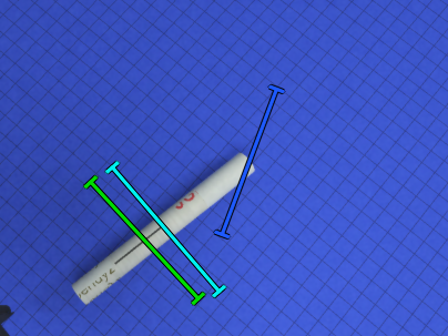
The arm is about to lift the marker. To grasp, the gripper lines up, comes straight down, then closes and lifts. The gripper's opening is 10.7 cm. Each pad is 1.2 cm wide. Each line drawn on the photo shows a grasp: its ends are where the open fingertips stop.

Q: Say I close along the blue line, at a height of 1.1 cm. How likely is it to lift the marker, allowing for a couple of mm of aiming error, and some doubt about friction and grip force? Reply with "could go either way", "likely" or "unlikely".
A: unlikely
